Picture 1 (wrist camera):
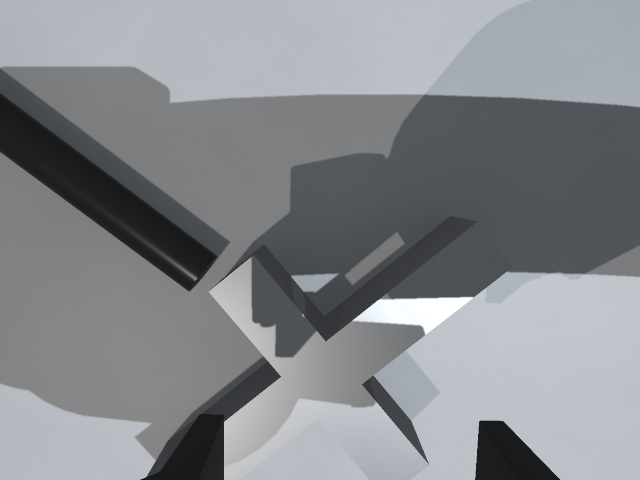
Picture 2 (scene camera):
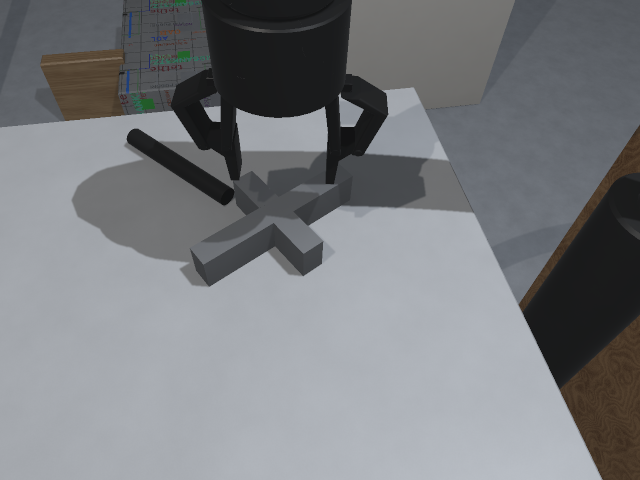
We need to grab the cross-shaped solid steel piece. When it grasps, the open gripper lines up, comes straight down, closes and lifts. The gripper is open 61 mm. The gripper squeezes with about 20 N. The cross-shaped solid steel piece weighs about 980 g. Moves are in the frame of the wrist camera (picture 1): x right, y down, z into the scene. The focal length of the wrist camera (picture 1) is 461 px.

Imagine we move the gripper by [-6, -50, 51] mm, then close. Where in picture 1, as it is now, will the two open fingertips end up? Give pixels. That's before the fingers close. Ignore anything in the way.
[237, 241] and [411, 246]

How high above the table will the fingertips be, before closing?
16 mm

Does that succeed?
No

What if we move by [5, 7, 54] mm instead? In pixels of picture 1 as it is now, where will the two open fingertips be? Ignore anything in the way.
[268, 401] and [439, 405]

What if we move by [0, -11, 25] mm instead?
[241, 374] and [448, 379]

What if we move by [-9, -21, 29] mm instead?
[213, 340] and [412, 345]

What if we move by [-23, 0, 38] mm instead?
[176, 398] and [364, 403]
